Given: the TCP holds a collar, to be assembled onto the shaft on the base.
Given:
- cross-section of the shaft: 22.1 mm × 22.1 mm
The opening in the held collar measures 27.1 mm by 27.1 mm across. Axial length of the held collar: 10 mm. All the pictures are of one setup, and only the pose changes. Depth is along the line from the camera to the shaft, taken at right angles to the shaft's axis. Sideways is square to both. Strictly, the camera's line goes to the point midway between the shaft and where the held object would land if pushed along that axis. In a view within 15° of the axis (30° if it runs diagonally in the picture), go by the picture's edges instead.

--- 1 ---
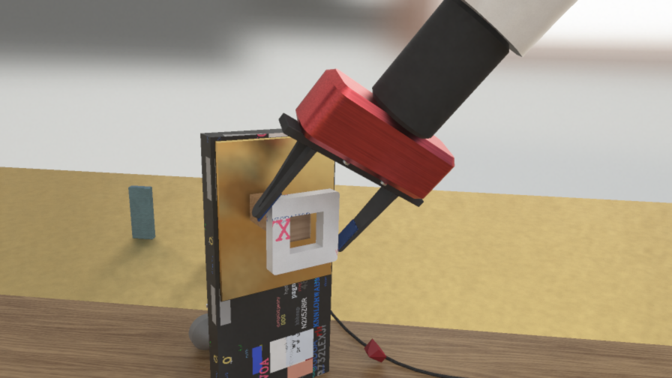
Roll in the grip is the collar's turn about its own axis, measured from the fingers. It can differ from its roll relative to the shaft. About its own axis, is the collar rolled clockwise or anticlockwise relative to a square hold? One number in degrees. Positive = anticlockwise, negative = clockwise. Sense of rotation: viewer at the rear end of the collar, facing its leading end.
29
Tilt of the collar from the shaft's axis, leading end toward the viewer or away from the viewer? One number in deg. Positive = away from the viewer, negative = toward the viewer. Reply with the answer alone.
0
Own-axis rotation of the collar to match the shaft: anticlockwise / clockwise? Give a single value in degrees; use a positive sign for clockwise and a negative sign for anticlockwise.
0
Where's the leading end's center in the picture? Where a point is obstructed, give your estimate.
(300, 228)
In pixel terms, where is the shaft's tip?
(299, 227)
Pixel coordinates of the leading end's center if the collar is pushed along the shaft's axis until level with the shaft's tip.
(296, 226)
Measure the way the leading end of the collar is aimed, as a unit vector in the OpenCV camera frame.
[-0.56, -0.24, 0.80]
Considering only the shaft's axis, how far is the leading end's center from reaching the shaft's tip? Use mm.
5.2 mm

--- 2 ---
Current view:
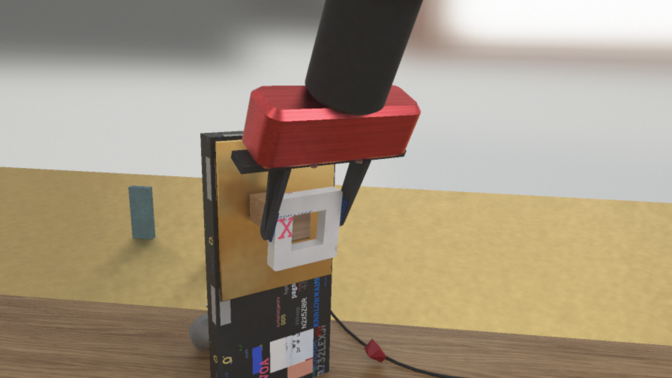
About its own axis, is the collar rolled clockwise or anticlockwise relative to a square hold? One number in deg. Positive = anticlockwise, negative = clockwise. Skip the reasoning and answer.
0
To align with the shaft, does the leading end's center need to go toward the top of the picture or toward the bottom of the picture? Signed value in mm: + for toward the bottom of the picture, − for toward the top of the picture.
2.2
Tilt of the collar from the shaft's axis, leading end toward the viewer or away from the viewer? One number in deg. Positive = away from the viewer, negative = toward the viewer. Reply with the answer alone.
-4
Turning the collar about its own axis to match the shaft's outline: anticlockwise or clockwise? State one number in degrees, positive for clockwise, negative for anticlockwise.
0
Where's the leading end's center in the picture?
(301, 225)
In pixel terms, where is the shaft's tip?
(299, 227)
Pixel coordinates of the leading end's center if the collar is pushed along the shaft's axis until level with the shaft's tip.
(299, 223)
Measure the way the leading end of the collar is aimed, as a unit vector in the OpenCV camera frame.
[-0.57, -0.33, 0.75]
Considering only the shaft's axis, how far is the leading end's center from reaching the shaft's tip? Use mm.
3.3 mm

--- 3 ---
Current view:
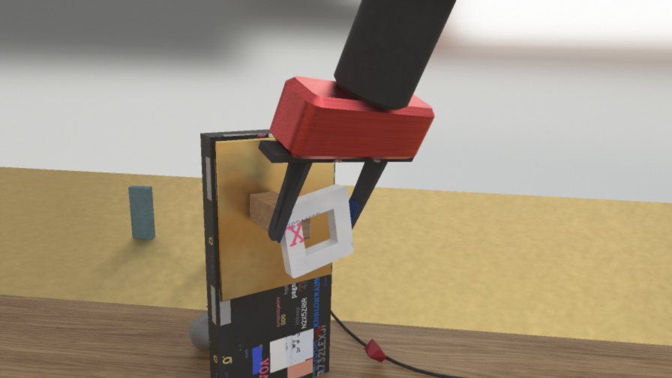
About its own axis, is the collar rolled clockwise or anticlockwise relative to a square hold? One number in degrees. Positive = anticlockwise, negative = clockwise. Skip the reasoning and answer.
16
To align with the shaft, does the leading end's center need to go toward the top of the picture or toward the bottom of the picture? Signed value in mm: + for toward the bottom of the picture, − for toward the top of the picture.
4.4
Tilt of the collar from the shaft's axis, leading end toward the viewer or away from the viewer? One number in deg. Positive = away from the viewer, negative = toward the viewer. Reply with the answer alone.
-1
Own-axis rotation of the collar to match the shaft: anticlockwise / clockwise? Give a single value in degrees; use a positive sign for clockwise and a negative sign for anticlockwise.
10
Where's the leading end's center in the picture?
(312, 228)
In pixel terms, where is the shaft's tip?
(299, 227)
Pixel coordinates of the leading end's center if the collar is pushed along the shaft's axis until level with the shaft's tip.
(305, 224)
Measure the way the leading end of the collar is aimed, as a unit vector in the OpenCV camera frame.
[-0.57, -0.25, 0.79]
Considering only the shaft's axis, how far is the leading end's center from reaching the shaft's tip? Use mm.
10.1 mm

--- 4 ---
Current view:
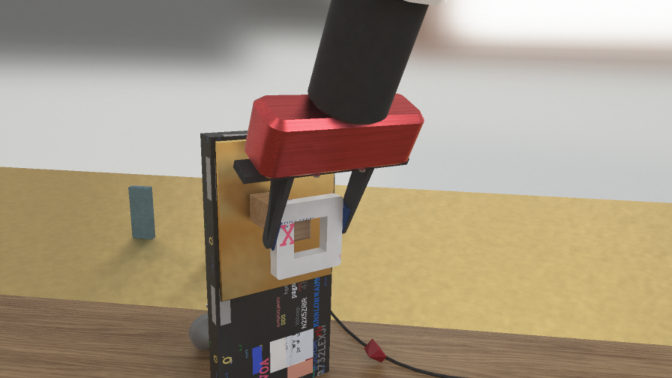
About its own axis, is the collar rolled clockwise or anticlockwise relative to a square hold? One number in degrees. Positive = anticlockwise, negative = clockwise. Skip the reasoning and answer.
0
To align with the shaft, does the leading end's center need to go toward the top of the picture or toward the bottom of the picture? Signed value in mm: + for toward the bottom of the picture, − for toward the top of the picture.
-1.9
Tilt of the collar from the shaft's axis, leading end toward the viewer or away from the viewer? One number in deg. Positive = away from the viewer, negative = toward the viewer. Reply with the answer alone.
0
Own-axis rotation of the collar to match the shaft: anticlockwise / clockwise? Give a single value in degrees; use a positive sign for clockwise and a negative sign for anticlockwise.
0
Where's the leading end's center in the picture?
(303, 233)
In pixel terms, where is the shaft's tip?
(299, 227)
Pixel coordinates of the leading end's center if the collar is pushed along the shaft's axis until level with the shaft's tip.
(299, 230)
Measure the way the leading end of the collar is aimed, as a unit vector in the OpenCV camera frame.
[-0.56, -0.24, 0.79]
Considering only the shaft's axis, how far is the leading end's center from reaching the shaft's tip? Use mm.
6.6 mm

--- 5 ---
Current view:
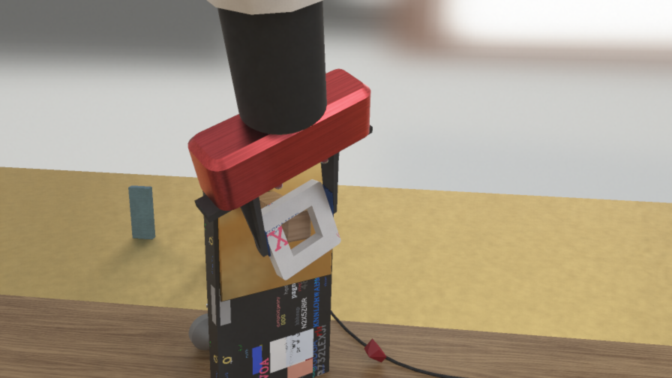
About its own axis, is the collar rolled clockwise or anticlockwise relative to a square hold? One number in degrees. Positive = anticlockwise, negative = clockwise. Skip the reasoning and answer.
0
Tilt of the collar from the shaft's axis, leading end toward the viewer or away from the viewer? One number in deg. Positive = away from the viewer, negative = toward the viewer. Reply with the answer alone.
-1
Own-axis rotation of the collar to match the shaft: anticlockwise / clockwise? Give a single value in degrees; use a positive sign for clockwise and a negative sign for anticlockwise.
21
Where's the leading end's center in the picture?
(295, 227)
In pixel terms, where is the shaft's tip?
(299, 227)
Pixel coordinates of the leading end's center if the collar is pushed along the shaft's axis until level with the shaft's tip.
(294, 226)
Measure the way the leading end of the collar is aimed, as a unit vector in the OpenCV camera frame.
[-0.59, -0.21, 0.78]
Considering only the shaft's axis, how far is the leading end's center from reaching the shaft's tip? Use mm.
1.5 mm

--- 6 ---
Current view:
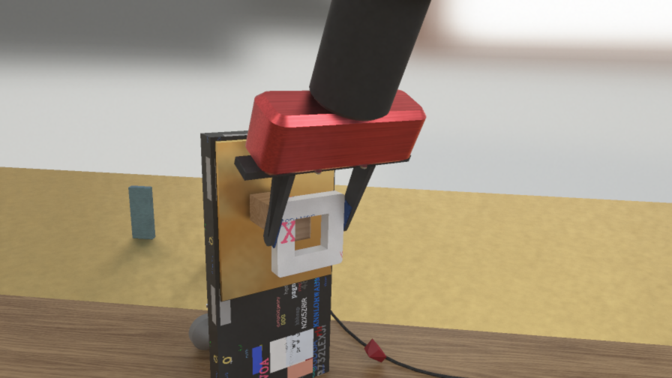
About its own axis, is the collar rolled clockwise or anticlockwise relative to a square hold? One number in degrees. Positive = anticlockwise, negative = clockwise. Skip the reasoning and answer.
0
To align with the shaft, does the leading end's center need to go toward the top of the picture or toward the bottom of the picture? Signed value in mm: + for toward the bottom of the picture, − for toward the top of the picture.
0.0
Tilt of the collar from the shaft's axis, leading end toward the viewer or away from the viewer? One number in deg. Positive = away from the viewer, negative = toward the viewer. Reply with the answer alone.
0
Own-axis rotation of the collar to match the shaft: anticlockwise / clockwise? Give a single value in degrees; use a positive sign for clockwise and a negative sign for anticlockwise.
0
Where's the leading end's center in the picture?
(304, 230)
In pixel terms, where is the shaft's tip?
(299, 227)
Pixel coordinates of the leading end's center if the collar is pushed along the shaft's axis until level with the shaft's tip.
(299, 227)
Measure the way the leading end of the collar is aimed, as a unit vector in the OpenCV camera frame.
[-0.56, -0.24, 0.80]
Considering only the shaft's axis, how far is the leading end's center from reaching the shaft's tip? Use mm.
8.3 mm

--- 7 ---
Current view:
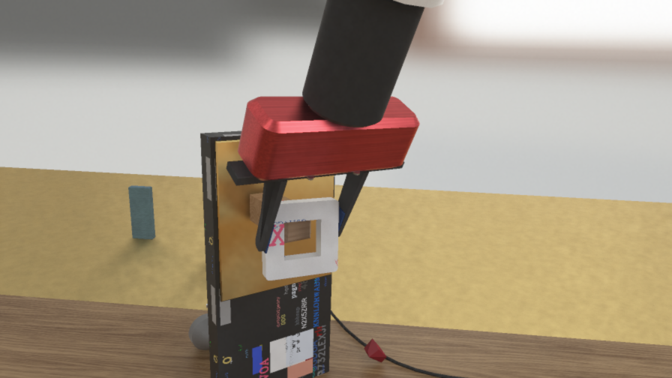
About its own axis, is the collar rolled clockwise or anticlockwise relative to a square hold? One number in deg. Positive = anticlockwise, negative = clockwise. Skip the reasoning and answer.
0
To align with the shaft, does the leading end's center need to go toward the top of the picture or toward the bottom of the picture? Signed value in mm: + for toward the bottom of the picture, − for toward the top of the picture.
-5.6
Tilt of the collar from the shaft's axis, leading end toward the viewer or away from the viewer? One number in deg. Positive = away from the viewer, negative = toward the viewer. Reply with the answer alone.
11
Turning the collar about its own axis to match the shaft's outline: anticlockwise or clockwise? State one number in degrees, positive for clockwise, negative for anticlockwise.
-1
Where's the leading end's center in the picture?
(298, 236)
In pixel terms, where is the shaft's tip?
(299, 227)
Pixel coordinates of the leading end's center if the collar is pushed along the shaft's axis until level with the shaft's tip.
(293, 233)
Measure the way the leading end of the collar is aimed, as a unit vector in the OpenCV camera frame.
[-0.39, -0.19, 0.90]
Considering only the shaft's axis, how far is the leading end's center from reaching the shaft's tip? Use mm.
6.7 mm

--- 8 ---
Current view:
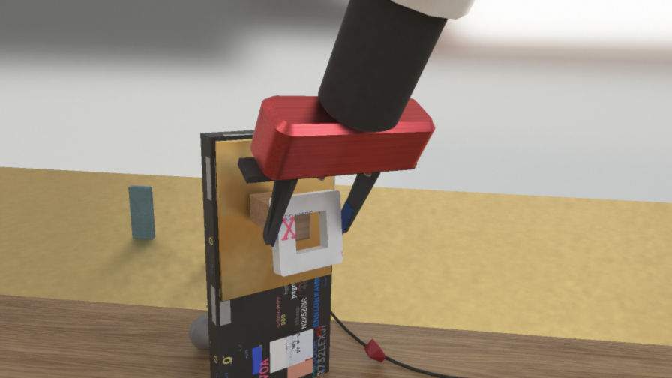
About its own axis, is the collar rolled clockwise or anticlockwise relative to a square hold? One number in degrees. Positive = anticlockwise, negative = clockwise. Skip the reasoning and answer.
1
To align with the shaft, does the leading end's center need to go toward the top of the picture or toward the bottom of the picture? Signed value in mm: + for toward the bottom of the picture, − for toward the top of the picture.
-0.1
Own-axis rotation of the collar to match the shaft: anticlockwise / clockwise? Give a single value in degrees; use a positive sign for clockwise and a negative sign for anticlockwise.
-1
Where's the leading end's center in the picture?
(304, 230)
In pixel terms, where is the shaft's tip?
(299, 227)
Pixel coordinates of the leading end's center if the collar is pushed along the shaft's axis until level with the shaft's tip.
(298, 227)
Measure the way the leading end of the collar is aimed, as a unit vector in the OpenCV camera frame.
[-0.61, -0.06, 0.79]
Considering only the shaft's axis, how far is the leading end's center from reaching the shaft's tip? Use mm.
7.3 mm
